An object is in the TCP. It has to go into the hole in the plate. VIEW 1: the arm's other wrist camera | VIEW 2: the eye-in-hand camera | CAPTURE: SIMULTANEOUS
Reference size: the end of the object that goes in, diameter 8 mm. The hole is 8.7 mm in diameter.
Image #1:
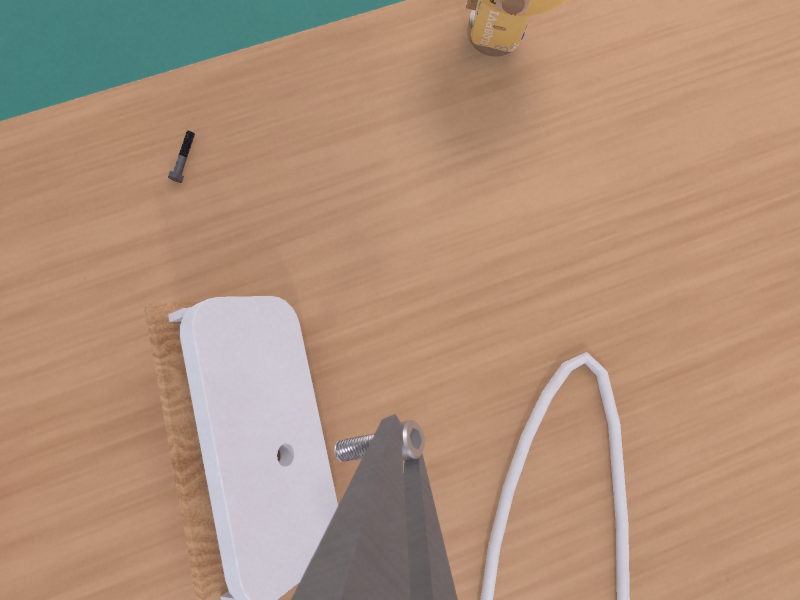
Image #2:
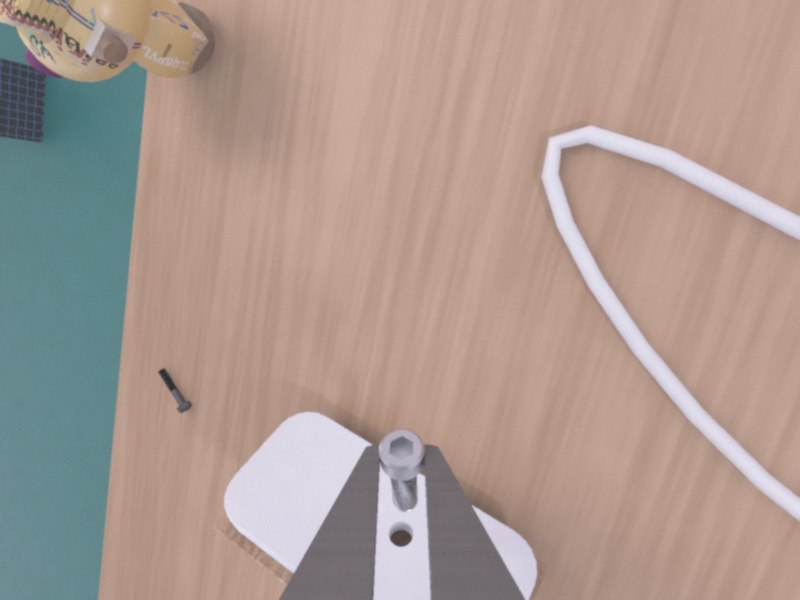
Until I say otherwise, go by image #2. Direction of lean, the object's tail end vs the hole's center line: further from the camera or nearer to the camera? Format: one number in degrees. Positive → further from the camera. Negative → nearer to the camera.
1

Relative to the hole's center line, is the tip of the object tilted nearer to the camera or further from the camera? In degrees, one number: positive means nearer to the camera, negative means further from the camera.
1

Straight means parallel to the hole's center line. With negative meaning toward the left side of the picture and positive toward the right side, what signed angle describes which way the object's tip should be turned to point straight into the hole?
-2°

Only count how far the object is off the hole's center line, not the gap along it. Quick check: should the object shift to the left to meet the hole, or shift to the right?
It should shift to the left.

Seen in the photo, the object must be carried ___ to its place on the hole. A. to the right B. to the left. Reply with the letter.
B

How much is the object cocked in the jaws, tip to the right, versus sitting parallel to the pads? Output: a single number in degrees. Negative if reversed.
2
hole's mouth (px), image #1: x=285, y=454
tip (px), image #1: x=341, y=450
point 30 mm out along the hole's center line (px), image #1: x=343, y=449
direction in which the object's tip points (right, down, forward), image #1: [-0.82, 0.28, 0.51]
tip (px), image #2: x=405, y=500
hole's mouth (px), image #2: x=401, y=534
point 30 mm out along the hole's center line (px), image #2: x=400, y=498
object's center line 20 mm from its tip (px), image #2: x=403, y=469
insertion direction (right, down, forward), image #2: [0.00, 0.68, 0.73]
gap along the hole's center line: 27 mm
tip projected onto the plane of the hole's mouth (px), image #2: x=405, y=532
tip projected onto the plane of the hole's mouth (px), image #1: x=288, y=455

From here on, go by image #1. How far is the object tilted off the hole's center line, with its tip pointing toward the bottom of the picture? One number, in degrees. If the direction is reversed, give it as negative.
2
